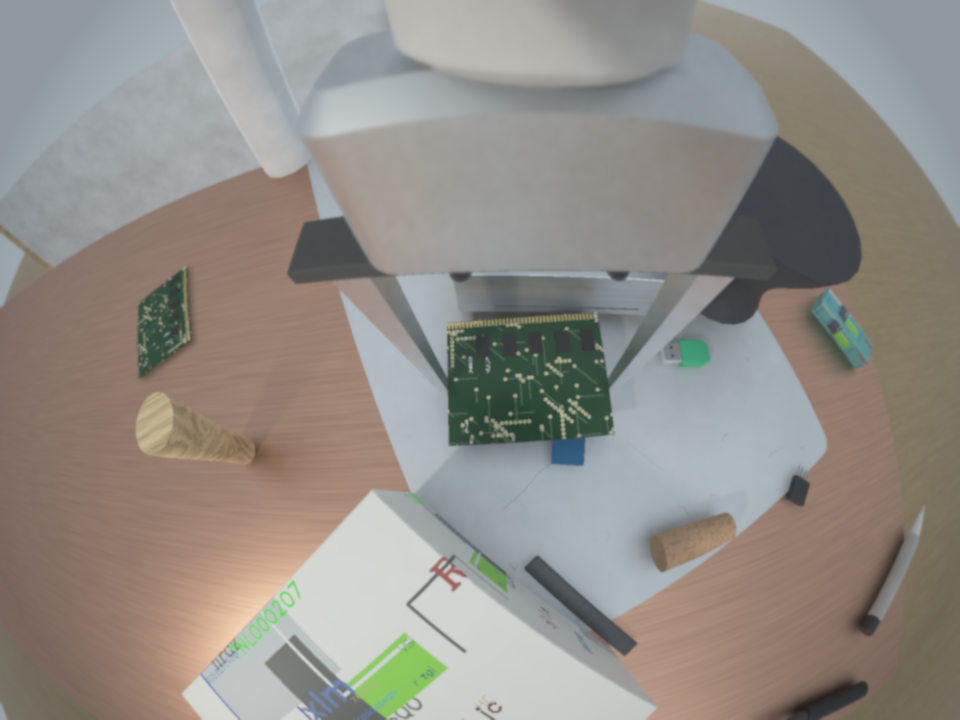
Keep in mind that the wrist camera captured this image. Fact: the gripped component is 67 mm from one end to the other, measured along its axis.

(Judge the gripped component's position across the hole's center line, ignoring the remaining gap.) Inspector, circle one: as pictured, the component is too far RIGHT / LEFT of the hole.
Left
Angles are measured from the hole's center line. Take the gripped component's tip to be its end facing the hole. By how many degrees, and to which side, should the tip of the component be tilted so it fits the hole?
4° to the right
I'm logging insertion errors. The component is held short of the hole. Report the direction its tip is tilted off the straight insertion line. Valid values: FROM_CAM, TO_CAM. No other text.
TO_CAM
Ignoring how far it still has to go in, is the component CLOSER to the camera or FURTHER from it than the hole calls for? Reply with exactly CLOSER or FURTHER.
CLOSER
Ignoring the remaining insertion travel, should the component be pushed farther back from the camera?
Yes.
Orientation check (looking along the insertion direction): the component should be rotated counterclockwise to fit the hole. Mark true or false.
False
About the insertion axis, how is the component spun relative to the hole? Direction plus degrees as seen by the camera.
CCW 3°
